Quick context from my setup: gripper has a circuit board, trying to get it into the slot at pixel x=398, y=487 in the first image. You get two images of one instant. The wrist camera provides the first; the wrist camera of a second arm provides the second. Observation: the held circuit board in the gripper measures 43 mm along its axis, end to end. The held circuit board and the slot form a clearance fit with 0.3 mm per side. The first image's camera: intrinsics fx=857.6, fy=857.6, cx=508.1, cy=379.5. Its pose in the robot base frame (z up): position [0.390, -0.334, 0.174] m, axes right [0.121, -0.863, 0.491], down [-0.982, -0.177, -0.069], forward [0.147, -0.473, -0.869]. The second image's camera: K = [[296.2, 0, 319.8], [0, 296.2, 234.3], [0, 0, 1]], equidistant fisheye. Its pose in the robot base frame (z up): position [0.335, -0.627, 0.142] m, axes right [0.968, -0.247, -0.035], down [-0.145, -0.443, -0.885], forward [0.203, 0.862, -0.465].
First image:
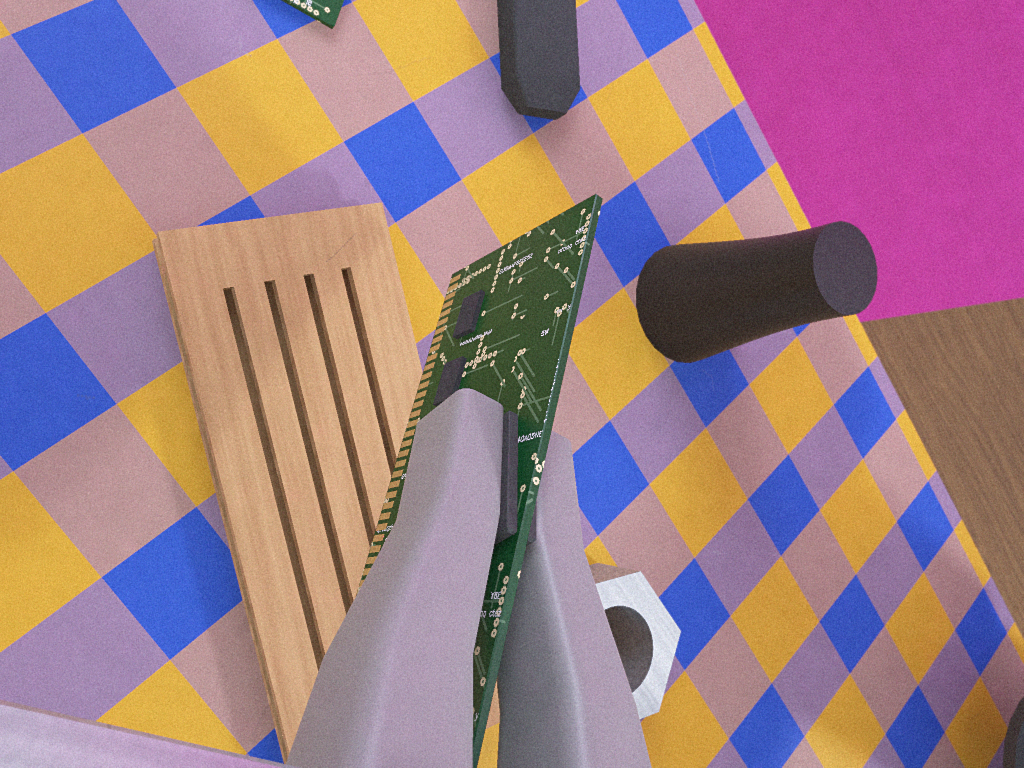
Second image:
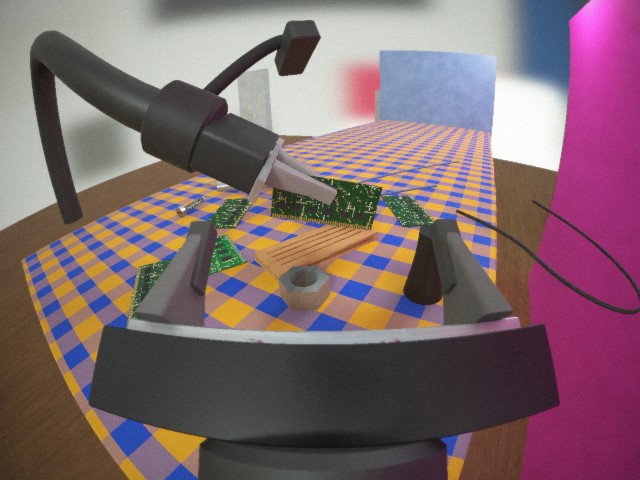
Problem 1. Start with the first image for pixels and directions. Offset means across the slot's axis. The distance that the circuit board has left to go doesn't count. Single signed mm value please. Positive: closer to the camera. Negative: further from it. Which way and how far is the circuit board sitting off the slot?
9.2
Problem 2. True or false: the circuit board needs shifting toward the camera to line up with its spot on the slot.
False
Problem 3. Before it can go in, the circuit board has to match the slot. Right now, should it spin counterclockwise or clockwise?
counterclockwise
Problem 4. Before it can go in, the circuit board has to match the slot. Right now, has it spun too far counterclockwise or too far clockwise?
clockwise
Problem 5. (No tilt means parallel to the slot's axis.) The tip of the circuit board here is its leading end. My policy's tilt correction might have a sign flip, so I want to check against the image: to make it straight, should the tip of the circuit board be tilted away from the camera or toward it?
The tip should be tilted away from the camera.
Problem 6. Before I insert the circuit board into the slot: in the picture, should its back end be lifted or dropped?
Dropped
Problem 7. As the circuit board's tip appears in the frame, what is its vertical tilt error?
Tip tilted down
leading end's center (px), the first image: (391, 487)
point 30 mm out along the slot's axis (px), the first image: (463, 494)
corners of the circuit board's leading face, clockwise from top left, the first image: (448, 284), (455, 287), (320, 743), (311, 741)
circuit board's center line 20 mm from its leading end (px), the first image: (452, 473)
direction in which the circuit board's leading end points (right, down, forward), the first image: [-0.60, 0.21, 0.77]
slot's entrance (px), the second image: (324, 246)
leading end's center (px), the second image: (321, 223)
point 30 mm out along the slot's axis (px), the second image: (323, 216)
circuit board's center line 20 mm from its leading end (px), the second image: (324, 203)
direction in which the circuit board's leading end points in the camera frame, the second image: [-0.16, 0.84, 0.52]
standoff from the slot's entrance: 19.1 mm
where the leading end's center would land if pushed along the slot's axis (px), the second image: (322, 242)
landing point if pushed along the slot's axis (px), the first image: (356, 483)
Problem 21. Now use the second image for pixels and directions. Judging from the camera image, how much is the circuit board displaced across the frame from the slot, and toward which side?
2.5 mm toward the left
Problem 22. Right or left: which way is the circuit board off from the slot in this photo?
It's off to the left.
